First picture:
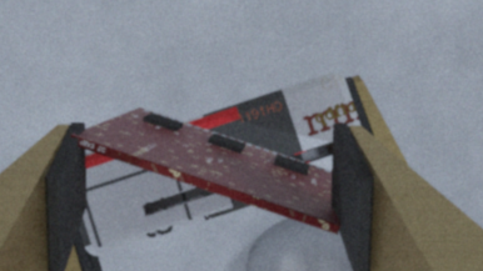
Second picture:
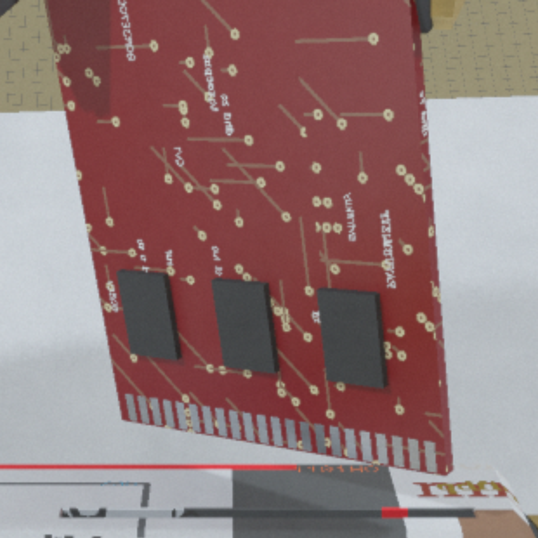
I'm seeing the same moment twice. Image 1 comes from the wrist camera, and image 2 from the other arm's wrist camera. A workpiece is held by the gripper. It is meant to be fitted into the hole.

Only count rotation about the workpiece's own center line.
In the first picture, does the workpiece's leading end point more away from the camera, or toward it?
away

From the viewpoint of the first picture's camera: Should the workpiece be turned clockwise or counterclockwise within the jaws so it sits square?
counterclockwise

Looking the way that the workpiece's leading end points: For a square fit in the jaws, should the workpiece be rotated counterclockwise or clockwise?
counterclockwise

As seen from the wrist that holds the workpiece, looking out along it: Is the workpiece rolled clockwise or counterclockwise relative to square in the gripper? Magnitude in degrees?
clockwise, 17.6°

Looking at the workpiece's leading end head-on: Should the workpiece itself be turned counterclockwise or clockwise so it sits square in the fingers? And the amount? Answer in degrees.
clockwise, 17.6°
